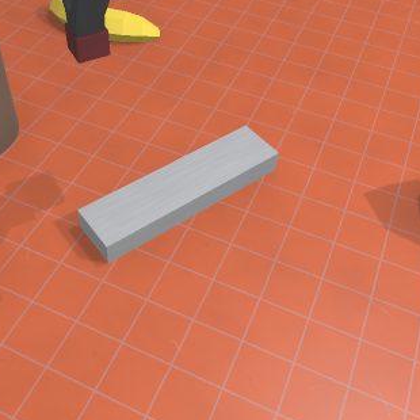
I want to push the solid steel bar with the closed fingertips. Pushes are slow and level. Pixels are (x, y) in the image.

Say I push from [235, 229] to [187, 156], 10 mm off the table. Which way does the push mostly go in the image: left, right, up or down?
up

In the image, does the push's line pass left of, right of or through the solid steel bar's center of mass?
Right of it

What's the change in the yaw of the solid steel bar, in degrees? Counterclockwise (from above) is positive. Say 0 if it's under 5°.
37
